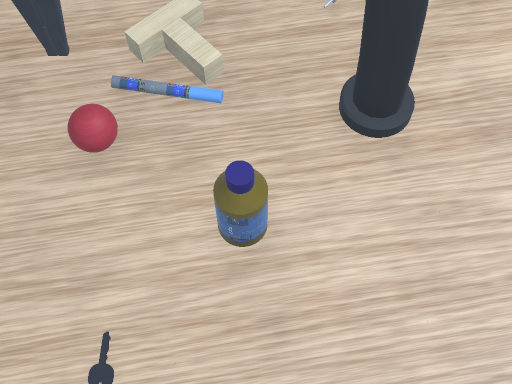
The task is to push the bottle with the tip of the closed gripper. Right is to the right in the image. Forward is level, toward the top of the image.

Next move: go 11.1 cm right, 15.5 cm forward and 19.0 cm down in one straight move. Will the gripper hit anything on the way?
No
